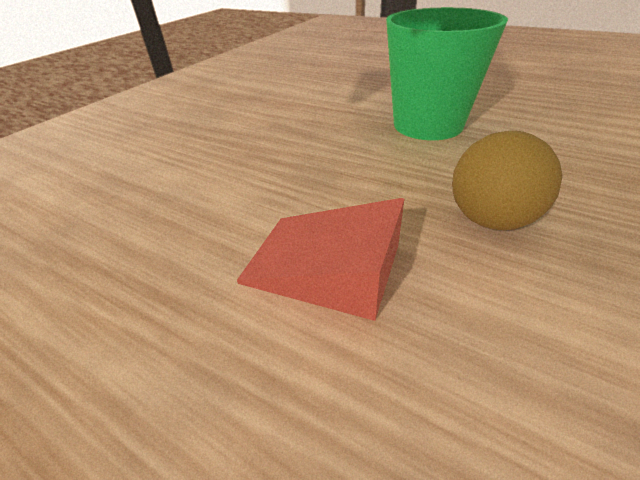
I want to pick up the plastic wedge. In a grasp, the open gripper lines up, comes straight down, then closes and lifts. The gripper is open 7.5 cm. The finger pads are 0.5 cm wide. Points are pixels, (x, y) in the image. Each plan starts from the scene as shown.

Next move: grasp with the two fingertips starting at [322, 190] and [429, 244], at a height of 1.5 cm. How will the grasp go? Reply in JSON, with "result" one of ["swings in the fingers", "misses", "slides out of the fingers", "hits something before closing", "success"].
{"result": "slides out of the fingers"}

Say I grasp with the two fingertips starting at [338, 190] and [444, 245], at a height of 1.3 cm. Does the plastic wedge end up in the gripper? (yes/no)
no
